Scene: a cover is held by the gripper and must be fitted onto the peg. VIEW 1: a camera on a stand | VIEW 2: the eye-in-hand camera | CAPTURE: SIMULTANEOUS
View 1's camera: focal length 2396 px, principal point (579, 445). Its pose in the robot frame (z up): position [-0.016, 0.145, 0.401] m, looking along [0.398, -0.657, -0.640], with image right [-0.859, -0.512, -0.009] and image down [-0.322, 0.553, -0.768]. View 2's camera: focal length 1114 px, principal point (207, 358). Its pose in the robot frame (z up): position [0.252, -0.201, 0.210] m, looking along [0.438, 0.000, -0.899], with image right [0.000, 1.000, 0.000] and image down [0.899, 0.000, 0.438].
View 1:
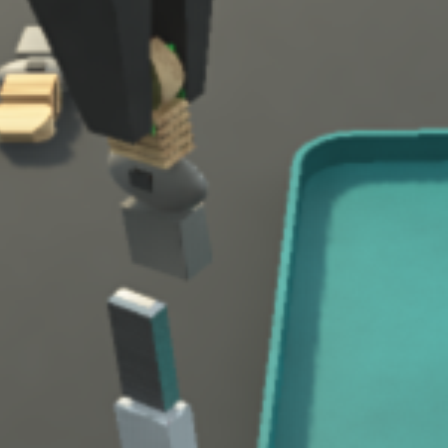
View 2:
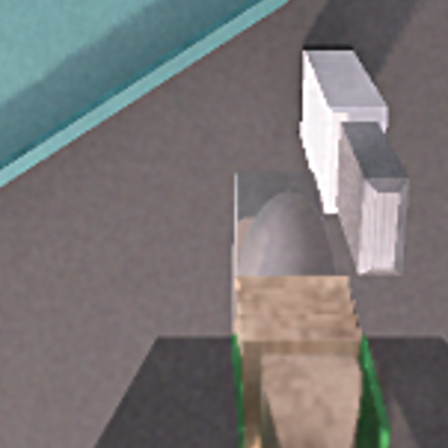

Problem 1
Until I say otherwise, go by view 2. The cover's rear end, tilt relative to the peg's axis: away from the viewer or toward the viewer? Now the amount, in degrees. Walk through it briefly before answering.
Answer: If it were straight, the cover would be seen about 20° from end-on
It's seen about 22° from end-on
Its rear end leans 22 - 20 = 2° away from the viewer, so its leading end points toward the viewer
Answer: Away, 2°
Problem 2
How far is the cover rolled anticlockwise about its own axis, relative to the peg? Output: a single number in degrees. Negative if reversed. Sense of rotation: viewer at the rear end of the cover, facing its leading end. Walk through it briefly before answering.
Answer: Across its leading end, its midline runs from (233, 236) to (312, 236)
Matched to the peg, that would run from (233, 236) to (312, 236)
So it's rolled about 0°
Answer: 0
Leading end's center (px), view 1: (172, 261)
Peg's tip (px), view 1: (135, 297)
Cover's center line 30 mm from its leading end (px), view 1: (152, 151)
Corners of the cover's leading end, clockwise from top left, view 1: (130, 262), (156, 242), (214, 260), (188, 282)
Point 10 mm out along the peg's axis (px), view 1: (129, 262)
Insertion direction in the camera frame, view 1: [0.01, 0.77, 0.64]
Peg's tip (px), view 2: (385, 231)
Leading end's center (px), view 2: (273, 236)
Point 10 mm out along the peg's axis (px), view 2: (397, 260)
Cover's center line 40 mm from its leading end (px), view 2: (296, 401)
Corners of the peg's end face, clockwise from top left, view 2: (376, 192), (399, 192), (393, 268), (371, 268)
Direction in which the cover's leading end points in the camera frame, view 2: [0.00, -0.47, 0.88]
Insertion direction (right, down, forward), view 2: [0.00, -0.44, 0.90]
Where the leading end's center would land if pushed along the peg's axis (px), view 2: (272, 232)
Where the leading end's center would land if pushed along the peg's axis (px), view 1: (173, 267)
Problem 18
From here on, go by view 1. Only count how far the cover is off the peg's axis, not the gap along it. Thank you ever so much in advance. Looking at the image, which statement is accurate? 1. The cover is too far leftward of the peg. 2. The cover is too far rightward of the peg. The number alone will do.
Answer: 2
